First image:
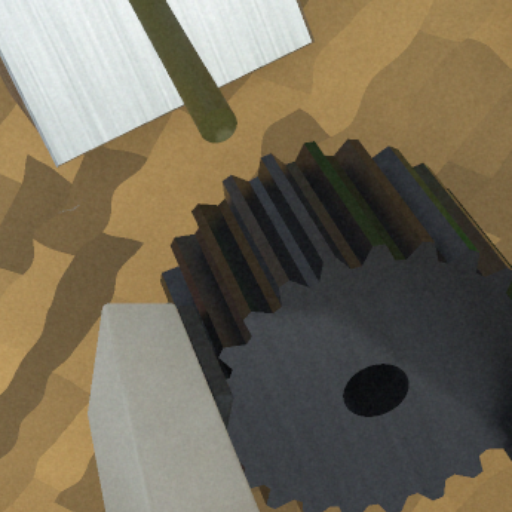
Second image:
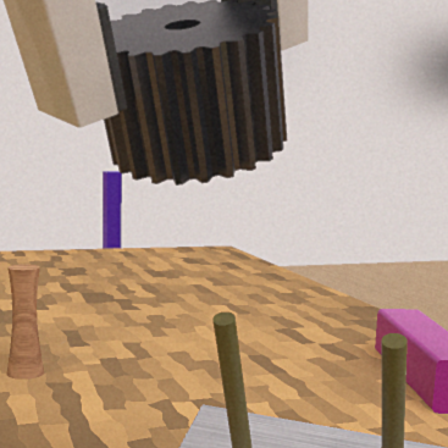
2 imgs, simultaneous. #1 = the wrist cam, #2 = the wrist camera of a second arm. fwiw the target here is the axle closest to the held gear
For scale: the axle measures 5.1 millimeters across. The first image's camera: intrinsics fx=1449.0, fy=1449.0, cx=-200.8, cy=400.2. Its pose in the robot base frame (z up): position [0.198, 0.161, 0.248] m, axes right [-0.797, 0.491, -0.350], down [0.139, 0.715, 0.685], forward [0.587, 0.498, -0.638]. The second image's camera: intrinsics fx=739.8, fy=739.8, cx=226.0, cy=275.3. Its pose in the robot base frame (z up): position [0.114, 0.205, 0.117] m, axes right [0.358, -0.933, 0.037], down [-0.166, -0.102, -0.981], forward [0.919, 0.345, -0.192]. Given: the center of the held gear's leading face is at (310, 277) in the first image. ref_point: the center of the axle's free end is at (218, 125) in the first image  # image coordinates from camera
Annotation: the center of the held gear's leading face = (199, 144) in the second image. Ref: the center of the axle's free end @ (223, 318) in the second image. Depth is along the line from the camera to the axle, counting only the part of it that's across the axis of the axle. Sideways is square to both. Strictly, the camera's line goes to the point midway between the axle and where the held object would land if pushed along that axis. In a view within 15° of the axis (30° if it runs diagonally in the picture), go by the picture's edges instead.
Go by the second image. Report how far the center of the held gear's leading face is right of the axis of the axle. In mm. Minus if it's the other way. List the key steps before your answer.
Leading end at (199, 144), axle at (223, 318)
Gap along the axis ≈ 42.0 mm
Pushed straight on, it lands at (223, 319)
Its miss has a component of 0.3 px left
Scale that way ≈ 4.49 px/mm
Offset = 0.3 / 4.49 = 0.1 mm
Answer: -0.1

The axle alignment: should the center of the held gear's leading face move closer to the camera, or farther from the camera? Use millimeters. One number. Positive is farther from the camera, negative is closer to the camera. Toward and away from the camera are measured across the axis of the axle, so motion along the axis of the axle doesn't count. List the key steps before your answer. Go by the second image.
The second image: leading end at (199, 144), axle at (223, 318)
The first image: leading end at (310, 277), axle at (218, 125)
Let g be the gap along the axis, d the offset away from the second image's camera, and s the offset to the right in the second image
s ≈ -0.1 mm
In the second image it looks 33.5 mm out along the axis: 0.81 g + 0.59 d = 33.5
In the first image it looks 0.6 mm across the axis (right is positive): -0.94 d - 0.34 s = 0.6
Solving: g = 41.8 mm, d = -0.6 mm
Answer: 0.6
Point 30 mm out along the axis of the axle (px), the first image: (277, 230)
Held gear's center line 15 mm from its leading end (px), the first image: (351, 349)
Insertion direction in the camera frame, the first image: [0.00, -0.57, 0.82]
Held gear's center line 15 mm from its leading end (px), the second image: (188, 67)
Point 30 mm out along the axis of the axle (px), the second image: (207, 199)
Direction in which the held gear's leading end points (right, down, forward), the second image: [0.11, 0.83, 0.55]
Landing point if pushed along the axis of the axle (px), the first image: (221, 123)
